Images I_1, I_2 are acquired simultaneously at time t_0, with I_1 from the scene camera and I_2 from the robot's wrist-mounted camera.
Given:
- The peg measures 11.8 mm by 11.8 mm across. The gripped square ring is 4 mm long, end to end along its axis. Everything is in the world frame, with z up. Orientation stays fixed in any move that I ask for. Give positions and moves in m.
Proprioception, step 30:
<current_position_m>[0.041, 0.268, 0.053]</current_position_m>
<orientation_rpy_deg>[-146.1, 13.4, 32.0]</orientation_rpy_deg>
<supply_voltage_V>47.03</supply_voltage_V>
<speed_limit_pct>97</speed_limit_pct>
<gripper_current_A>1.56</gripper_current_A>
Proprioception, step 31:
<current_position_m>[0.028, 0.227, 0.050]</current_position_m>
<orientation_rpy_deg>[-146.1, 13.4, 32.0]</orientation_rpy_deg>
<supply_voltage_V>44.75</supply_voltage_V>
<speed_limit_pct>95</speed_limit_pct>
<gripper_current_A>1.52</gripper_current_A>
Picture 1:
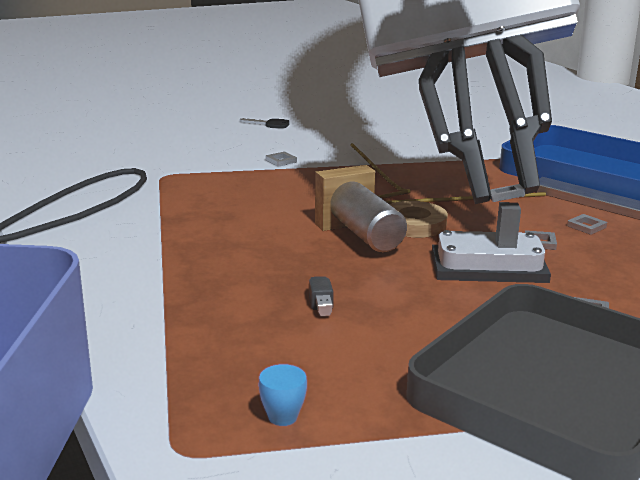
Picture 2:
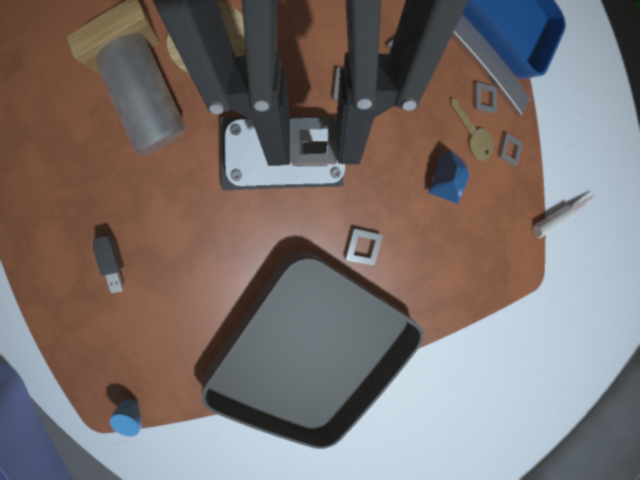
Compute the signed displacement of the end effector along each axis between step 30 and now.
[-0.013, -0.041, -0.003]
